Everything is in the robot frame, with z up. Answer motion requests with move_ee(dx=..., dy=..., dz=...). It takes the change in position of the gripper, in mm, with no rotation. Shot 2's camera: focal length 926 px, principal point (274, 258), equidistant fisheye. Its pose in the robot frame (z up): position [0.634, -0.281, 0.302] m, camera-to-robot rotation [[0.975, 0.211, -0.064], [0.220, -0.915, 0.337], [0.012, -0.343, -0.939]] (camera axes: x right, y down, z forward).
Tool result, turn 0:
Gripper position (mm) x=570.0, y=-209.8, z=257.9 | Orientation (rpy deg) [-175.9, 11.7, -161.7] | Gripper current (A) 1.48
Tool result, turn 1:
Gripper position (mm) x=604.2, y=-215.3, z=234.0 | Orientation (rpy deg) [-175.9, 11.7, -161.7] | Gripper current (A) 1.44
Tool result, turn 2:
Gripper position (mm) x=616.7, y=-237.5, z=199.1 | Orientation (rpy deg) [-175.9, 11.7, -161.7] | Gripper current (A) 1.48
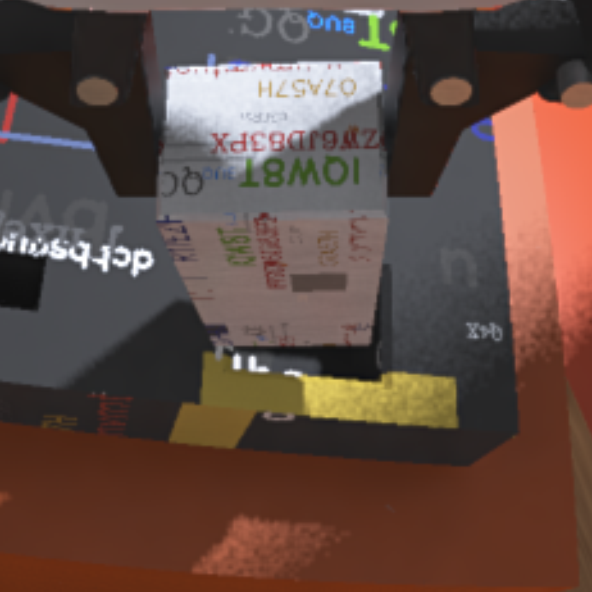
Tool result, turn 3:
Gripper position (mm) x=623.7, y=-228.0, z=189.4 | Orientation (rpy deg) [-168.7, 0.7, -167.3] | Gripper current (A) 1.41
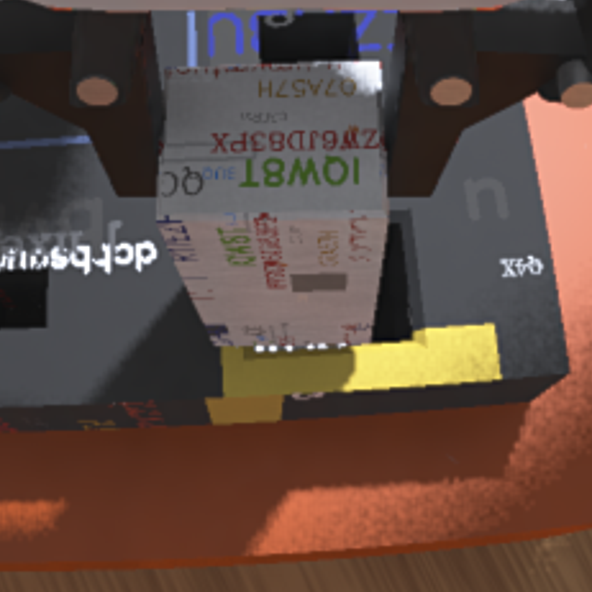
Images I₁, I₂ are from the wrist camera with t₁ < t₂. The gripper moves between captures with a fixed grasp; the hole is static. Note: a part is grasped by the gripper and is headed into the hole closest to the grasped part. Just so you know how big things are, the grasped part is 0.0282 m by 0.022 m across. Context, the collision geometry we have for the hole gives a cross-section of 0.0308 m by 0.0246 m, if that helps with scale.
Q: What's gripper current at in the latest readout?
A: 1.41 A

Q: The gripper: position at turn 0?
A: x=570.0, y=-209.8, z=257.9

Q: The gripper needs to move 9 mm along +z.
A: move_ee(dx=0.0, dy=0.0, dz=9.0)
